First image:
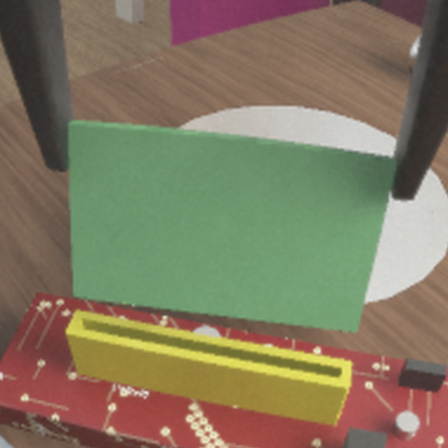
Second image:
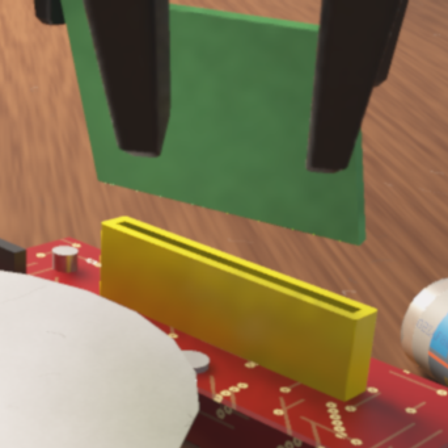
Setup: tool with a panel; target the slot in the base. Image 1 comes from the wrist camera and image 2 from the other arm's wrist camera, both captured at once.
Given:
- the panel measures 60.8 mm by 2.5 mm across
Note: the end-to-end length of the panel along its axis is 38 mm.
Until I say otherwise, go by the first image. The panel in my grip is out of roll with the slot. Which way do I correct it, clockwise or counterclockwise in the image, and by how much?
Clockwise, by 6°.
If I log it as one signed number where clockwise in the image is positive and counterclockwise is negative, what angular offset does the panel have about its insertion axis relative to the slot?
-6°
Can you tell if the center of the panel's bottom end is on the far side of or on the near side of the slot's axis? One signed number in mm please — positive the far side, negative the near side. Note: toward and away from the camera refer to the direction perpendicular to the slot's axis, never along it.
1
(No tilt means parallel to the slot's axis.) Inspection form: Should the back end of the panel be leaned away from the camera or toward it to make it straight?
The back end should be leaned 15° toward the camera.
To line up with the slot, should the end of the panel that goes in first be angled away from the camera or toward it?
away
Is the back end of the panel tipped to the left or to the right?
right
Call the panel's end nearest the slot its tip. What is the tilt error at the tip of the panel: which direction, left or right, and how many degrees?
Left, 4°
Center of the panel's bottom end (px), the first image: (214, 312)
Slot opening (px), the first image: (205, 348)
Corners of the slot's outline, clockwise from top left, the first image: (81, 318), (342, 367), (340, 378), (76, 328)
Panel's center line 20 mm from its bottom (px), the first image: (222, 226)
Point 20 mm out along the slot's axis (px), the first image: (206, 286)
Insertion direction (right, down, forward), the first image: [-0.04, 0.66, 0.75]
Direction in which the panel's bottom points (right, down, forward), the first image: [-0.10, 0.83, 0.54]
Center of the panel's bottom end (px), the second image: (223, 209)
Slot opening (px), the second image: (230, 263)
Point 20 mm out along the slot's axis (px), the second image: (238, 163)
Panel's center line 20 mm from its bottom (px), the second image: (210, 111)
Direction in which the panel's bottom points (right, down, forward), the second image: [0.10, 0.77, 0.63]
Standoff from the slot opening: 11 mm
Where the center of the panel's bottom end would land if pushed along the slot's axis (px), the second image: (219, 263)
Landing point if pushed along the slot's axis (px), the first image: (213, 344)
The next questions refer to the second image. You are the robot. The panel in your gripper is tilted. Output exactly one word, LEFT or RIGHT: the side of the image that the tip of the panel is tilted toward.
RIGHT
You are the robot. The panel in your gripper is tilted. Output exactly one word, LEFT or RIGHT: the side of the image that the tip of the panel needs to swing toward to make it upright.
LEFT
